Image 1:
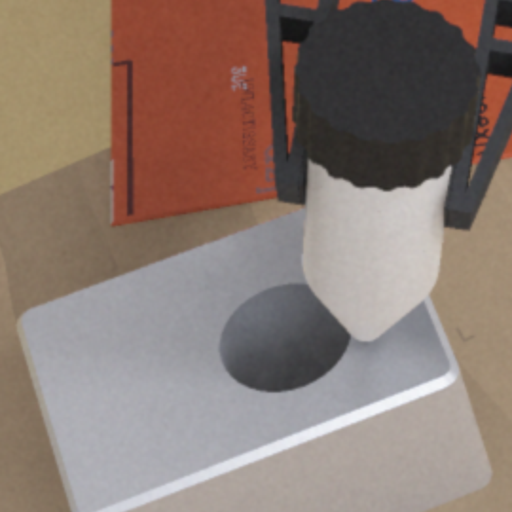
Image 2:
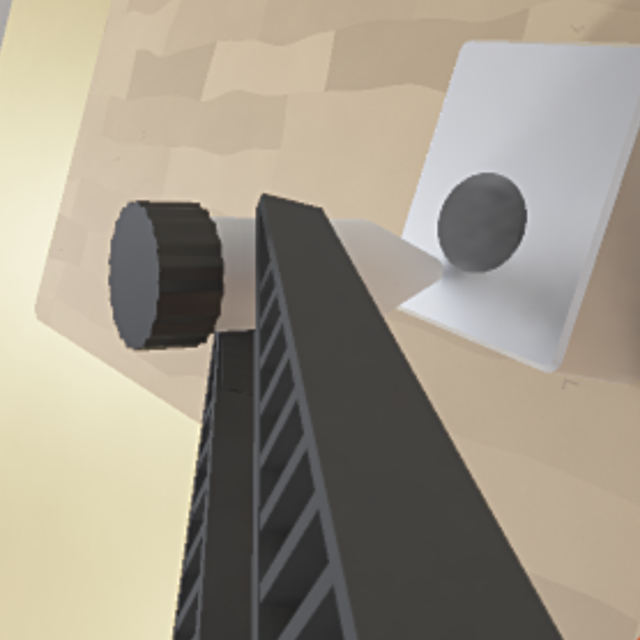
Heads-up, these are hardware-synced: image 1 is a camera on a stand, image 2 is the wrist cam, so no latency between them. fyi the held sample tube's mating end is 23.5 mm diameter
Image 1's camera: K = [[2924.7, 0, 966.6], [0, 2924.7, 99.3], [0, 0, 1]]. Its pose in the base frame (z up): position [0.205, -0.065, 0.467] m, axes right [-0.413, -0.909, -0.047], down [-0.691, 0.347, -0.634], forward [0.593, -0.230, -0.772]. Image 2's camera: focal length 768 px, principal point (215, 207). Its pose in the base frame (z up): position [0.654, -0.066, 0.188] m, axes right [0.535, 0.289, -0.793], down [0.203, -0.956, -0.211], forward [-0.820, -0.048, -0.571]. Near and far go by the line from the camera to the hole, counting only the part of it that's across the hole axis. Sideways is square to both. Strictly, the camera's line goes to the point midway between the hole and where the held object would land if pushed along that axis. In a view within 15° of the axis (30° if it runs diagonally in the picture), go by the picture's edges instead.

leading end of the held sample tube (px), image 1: (365, 327)
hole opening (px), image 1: (285, 337)
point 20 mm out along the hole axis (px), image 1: (259, 272)
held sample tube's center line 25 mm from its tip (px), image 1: (372, 249)
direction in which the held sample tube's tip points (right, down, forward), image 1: [-0.21, 0.60, 0.77]
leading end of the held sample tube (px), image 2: (434, 269)
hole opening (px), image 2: (479, 222)
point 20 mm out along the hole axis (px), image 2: (425, 204)
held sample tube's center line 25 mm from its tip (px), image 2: (348, 271)
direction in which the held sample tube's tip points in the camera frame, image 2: [0.90, 0.02, 0.44]
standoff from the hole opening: 2.3 mm
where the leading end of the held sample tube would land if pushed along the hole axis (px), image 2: (440, 271)
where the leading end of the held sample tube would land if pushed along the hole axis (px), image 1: (368, 335)
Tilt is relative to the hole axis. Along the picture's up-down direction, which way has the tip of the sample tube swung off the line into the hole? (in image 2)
Upward
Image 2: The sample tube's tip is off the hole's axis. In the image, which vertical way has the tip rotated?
Up
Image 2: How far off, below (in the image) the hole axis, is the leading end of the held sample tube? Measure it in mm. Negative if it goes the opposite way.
13.7
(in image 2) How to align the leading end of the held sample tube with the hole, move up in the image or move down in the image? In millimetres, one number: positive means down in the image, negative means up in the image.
-13.7
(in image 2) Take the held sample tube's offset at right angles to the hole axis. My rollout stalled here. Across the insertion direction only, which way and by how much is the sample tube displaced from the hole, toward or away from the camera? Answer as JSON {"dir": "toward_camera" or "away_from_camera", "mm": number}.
{"dir": "away_from_camera", "mm": 6.4}
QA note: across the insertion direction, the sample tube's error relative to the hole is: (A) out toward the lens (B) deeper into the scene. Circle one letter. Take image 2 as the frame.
B
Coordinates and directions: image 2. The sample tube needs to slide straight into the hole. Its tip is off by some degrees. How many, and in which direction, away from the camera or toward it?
7.7 degrees, toward the camera.
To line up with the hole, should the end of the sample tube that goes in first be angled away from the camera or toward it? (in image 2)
away
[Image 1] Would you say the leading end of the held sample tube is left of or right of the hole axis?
right
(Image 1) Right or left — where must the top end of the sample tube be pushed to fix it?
It must be pushed to the left.
